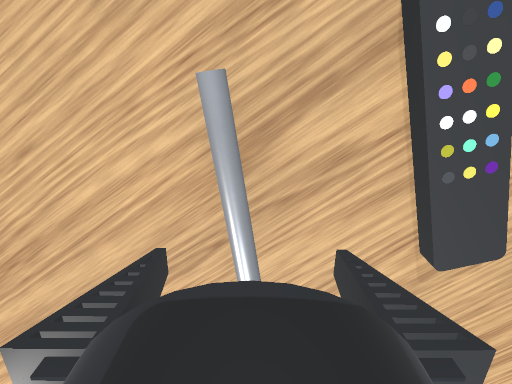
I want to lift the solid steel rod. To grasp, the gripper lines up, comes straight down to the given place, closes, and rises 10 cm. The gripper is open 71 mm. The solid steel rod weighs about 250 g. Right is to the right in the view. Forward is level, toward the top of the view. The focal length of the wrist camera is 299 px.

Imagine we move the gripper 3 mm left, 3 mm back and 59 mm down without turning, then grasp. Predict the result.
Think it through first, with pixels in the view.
Open fingertips: (188, 209) and (304, 210)
Their height above the table: 13 mm
Way in: clear.
The fingers overlap it by 3 mm from their tips.
They meet a corner or a slope.
That's too steep for friction to hold.
Answer: It slips out of the fingers as they lift.

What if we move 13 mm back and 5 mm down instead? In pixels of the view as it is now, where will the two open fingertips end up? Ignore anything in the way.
(173, 280) and (329, 281)
